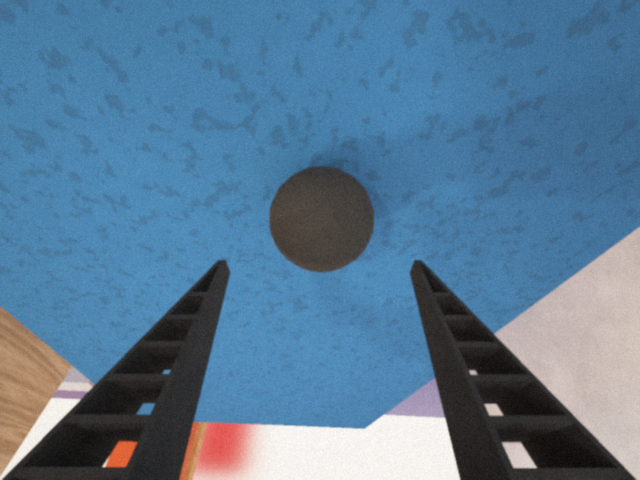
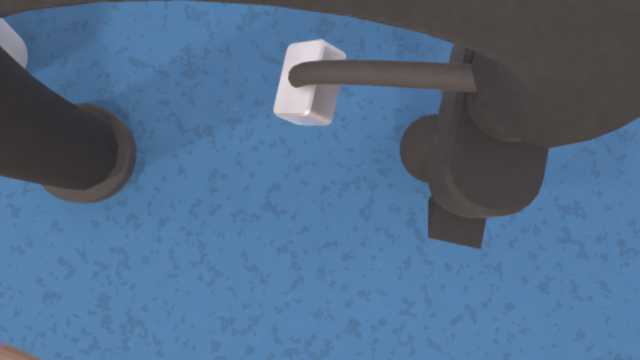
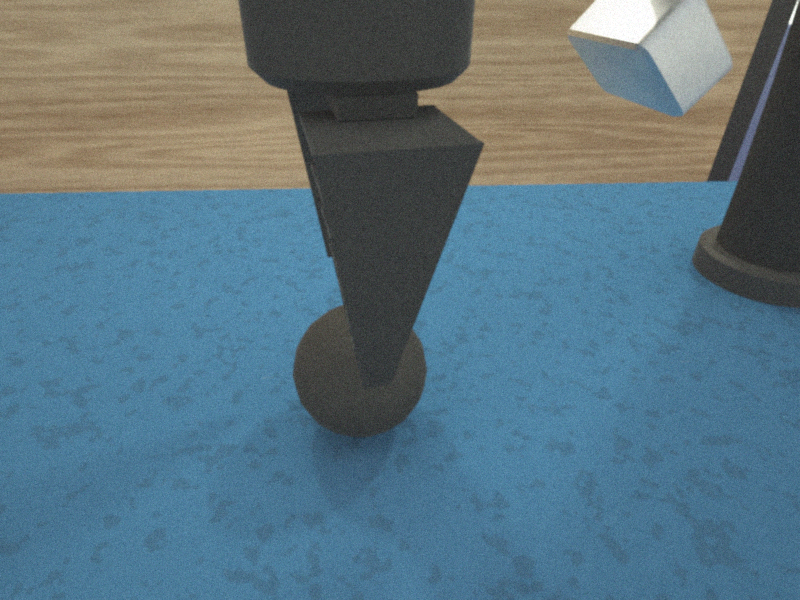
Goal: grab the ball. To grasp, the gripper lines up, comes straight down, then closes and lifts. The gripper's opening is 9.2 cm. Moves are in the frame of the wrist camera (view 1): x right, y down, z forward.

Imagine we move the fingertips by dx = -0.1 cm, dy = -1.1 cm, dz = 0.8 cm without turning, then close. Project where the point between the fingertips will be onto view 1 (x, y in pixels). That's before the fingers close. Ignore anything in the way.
(317, 243)

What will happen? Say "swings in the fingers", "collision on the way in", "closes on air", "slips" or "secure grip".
slips

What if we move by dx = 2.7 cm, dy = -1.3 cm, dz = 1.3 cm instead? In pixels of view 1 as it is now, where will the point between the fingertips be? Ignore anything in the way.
(369, 239)

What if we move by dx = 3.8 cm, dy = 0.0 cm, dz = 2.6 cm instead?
(382, 262)

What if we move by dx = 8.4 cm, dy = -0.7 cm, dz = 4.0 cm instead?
(448, 249)

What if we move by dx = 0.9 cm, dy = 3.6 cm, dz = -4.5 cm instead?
(348, 388)

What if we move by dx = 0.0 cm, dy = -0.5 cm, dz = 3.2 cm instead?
(320, 253)

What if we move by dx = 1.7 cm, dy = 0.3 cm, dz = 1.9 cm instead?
(348, 268)

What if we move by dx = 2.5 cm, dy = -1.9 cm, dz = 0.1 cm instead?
(369, 227)

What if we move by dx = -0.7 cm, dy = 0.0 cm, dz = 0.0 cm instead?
(305, 266)
